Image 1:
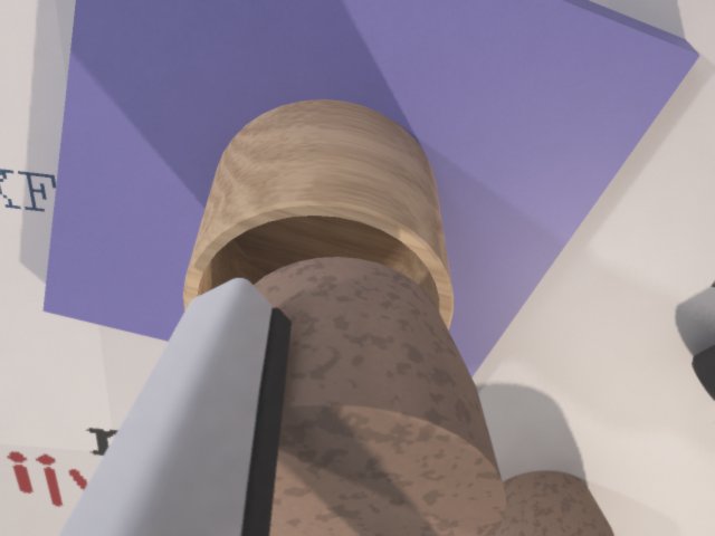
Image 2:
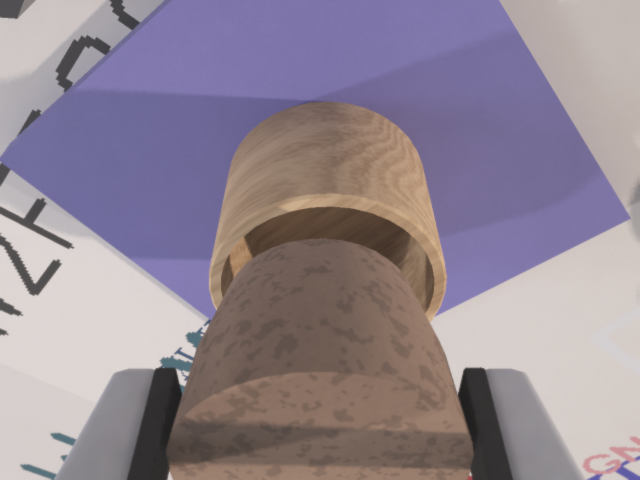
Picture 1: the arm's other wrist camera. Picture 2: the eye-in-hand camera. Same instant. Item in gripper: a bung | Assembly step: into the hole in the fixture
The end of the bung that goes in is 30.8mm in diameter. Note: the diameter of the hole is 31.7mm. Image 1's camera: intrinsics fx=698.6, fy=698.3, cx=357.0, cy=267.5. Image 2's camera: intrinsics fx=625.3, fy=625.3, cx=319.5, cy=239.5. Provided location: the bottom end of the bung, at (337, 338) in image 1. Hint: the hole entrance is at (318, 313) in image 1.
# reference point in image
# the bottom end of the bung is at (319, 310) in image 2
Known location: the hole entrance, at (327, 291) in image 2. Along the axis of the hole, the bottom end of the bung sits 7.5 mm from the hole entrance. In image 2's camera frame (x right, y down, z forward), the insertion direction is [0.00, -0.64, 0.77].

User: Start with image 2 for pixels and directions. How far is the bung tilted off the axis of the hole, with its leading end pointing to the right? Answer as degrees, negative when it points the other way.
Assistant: 0.0

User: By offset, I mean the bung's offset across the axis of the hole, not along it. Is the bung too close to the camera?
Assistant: Yes.

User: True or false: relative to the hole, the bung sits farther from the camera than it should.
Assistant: False
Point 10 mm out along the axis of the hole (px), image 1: (315, 371)
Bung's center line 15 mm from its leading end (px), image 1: (334, 442)
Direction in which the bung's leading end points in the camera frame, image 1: [0.00, -0.64, 0.77]
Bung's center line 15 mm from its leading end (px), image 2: (319, 403)
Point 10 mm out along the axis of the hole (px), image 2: (328, 343)
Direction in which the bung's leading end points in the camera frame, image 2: [0.00, -0.64, 0.77]
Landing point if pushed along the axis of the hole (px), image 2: (319, 272)
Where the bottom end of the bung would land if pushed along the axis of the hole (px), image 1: (339, 296)

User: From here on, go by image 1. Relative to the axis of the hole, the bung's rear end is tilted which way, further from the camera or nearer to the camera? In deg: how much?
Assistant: 0.0°
